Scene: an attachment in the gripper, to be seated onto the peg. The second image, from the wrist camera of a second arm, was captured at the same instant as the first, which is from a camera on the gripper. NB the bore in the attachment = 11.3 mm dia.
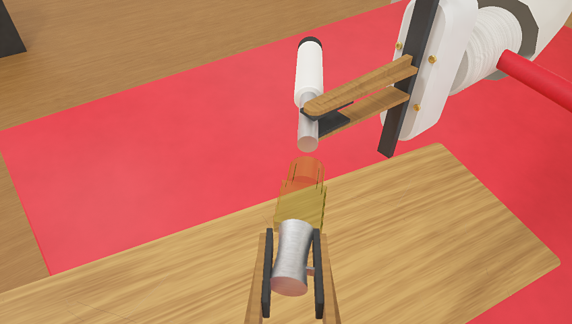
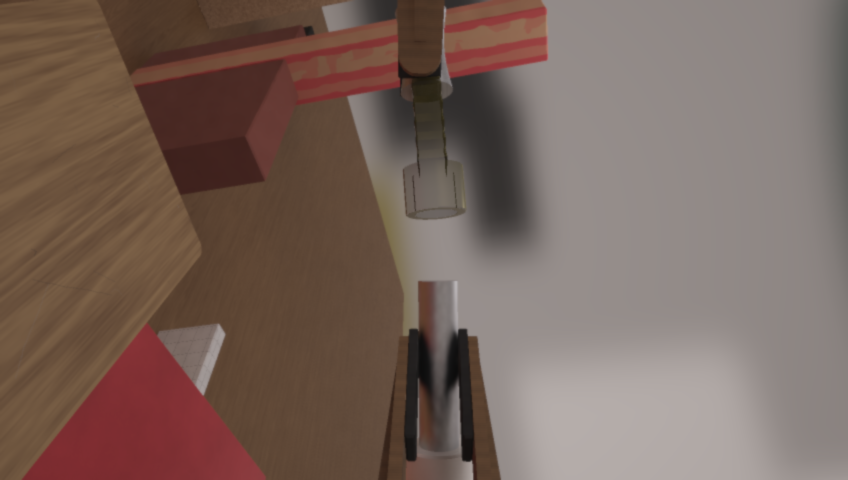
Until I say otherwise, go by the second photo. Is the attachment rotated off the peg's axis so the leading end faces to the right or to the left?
Right
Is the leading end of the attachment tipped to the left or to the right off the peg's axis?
Right
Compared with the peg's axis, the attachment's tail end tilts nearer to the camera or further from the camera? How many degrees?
5.6 degrees further
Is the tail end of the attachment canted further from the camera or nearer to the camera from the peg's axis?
Further
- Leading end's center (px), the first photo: (307, 168)
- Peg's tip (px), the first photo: (307, 144)
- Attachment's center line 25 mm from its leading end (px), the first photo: (299, 211)
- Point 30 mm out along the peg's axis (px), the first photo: (306, 186)
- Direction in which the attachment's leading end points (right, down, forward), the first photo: [0.17, -0.70, 0.70]
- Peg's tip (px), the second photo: (437, 280)
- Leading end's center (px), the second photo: (436, 213)
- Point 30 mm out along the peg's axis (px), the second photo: (436, 168)
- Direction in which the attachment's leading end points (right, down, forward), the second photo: [0.07, 0.99, -0.14]
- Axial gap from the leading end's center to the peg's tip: 18 mm
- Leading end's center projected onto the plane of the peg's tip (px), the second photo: (436, 280)
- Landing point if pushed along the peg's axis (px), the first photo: (307, 144)
